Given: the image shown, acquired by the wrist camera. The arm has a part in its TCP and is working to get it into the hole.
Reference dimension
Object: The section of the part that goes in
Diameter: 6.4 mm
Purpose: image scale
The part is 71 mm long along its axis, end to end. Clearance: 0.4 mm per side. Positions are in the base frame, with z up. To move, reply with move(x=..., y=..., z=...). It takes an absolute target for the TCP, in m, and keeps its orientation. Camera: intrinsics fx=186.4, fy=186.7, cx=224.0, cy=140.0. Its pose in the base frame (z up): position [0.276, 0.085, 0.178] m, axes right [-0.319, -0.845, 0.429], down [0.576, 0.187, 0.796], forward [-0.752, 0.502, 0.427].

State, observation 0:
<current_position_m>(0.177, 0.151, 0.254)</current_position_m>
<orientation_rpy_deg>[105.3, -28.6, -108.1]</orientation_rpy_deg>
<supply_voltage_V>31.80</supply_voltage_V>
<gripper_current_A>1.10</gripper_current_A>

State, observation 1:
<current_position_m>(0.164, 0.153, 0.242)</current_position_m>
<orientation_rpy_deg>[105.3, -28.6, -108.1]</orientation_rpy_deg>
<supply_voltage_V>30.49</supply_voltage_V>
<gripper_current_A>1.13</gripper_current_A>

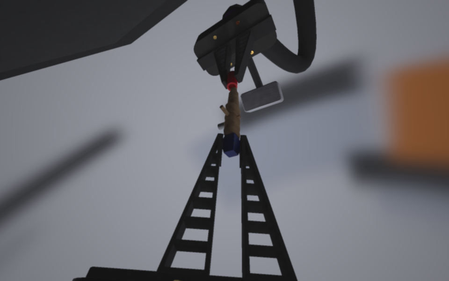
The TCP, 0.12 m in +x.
move(x=0.284, y=0.153, z=0.242)

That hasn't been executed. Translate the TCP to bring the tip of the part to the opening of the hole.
move(x=0.154, y=0.158, z=0.241)

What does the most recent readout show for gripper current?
1.13 A

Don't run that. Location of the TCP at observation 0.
(0.177, 0.151, 0.254)
